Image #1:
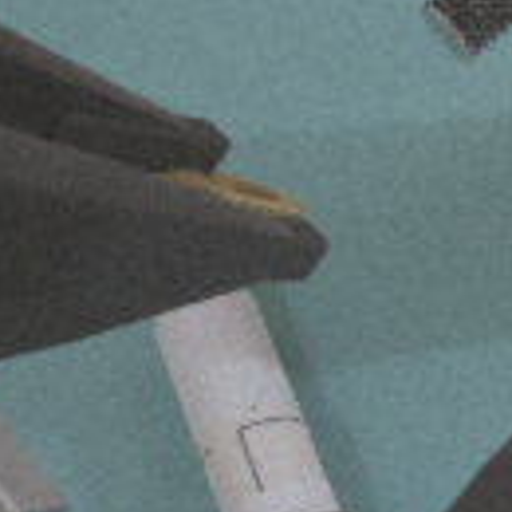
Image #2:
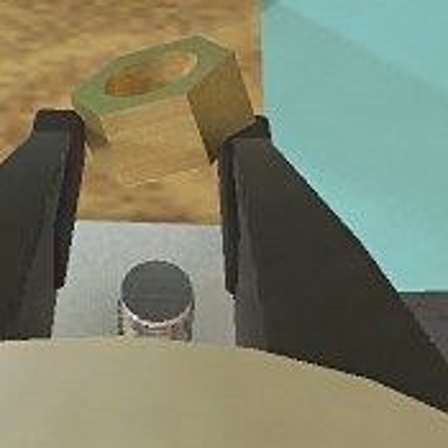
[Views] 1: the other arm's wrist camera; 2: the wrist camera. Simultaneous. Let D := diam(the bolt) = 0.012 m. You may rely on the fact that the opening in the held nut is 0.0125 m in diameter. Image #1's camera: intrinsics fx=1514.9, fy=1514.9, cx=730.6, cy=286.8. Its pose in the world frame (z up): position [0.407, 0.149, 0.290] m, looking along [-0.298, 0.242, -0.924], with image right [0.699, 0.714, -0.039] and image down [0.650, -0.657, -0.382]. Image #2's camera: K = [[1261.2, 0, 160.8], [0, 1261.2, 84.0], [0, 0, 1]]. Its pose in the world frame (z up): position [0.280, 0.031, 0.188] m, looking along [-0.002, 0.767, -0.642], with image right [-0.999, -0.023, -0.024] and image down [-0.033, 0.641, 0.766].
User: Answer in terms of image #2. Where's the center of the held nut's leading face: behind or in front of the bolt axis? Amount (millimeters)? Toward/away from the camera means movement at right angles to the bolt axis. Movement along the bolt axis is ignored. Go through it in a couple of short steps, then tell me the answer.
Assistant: Image #2: leading end at (174, 143), bolt at (156, 291)
Image #1: leading end at (238, 186), bolt at (444, 35)
Let g be the gap along the axis, d the offset away from image #2's camera, and s the offset to the right in image #2
s ≈ 1.6 mm
In image #2 it looks 19.0 mm out along the axis: 0.51 g + 0.86 d - 0.01 s = 19.0
In image #1 it looks 38.1 mm out along the axis: 0.98 g + 0.18 d + 0.11 s = 38.1
Solving: g = 38.9 mm, d = -0.9 mm
Answer: 0.9 mm in front
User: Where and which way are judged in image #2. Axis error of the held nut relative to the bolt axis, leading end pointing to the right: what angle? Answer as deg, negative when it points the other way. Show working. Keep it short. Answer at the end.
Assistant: Leading end at (174, 143)
10 mm back along its center line: (150, 75)
If it were straight, that would be at (177, 94)
The difference has a component of 27.8 px to the left
At about 7.99 px/mm, that's 27.8 / 7.99 = 3.5 mm
Its tail end leans asin(3.5 / 10) = 20° that way, so its leading end points to the right
Answer: 20
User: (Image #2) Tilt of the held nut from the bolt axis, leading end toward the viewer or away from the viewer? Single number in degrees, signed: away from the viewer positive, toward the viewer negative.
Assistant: -28
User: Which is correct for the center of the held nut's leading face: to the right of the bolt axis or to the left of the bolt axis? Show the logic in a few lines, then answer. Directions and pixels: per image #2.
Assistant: Leading end at (174, 143), bolt at (156, 291)
Gap along the axis ≈ 38.9 mm
Pushed straight on, it lands at (166, 297)
Its miss has a component of 10.4 px to the right
Scale that way ≈ 6.51 px/mm
Offset = 10.4 / 6.51 = 1.6 mm
Answer: right
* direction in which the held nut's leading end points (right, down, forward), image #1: [0.33, -0.94, -0.11]
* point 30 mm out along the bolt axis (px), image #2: (161, 177)
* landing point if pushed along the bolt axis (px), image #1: (436, 25)
